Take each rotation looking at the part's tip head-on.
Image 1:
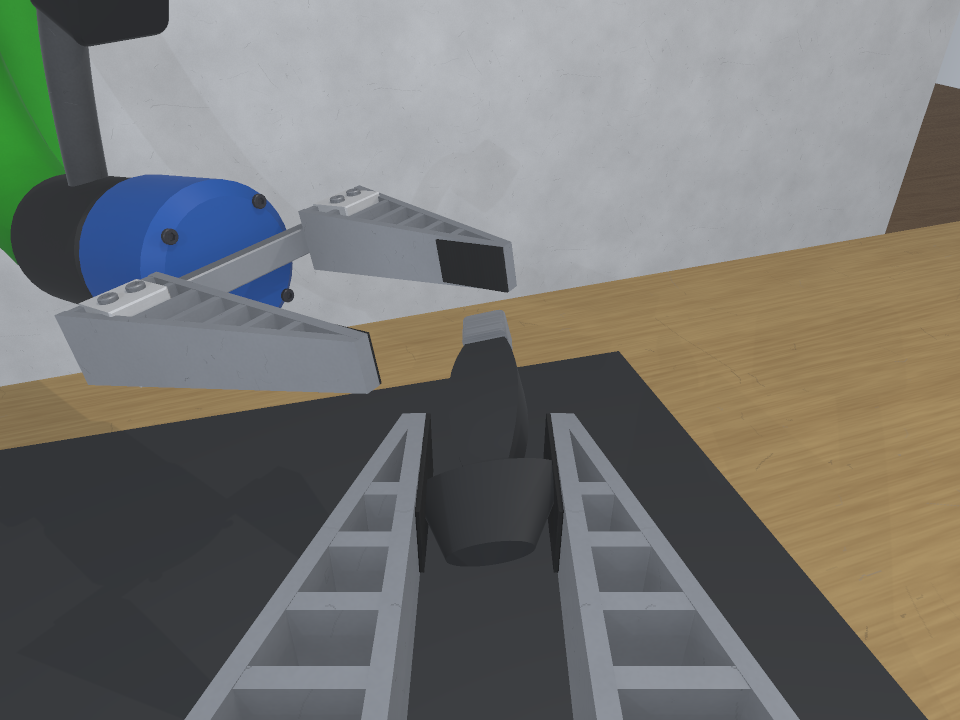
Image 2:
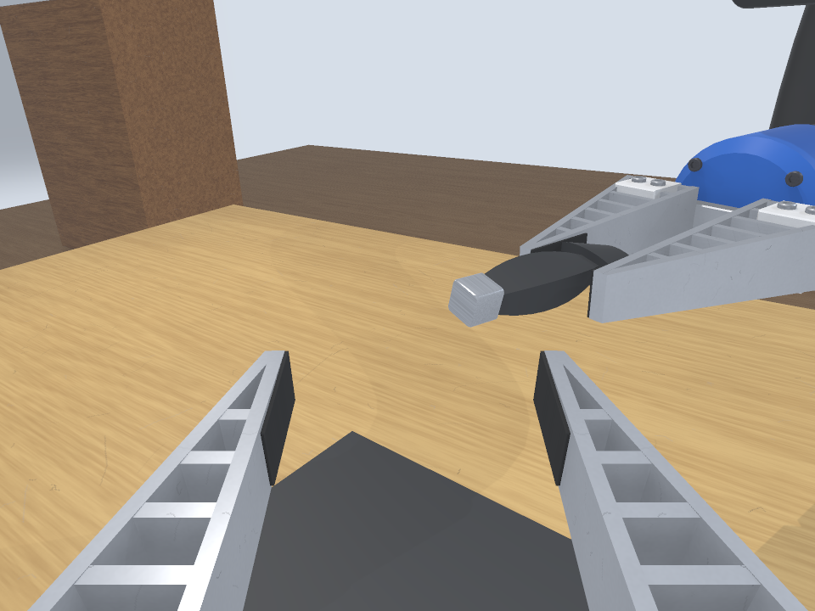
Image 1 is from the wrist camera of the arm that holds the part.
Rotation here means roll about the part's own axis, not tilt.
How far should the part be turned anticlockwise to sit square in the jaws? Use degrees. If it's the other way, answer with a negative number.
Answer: 14

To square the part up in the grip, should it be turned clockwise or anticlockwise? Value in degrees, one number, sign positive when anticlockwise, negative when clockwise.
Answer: 14
